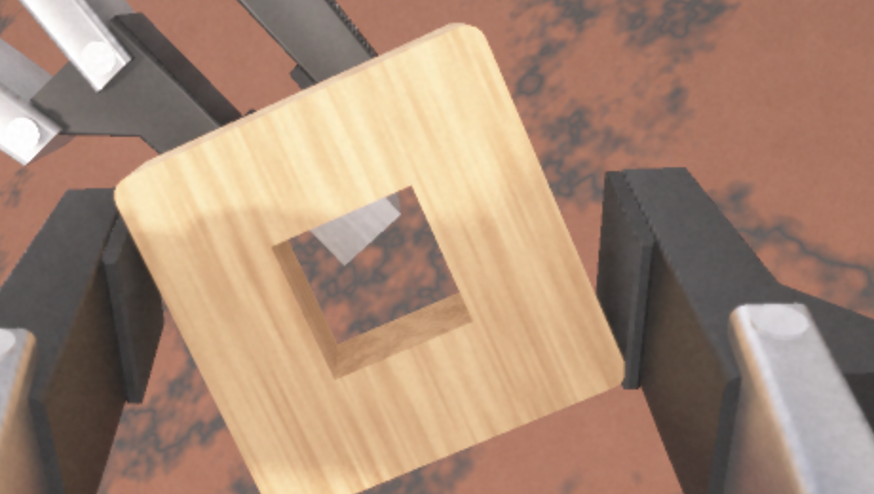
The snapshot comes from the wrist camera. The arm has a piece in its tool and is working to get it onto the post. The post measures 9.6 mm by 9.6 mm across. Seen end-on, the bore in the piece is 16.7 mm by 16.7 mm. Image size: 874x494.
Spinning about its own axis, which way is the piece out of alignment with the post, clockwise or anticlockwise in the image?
It's out clockwise.
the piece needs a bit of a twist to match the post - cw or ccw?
ccw
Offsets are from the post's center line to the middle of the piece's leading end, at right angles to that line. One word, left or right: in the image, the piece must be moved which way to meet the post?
left
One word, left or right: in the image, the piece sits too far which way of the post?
right
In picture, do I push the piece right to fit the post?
No
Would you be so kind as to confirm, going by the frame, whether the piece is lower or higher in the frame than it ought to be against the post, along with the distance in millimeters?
Lower, 4.4 mm
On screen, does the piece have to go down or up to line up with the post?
Up
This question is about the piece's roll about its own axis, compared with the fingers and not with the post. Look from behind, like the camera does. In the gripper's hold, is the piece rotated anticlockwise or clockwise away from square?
It's rotated anticlockwise by 22 degrees.
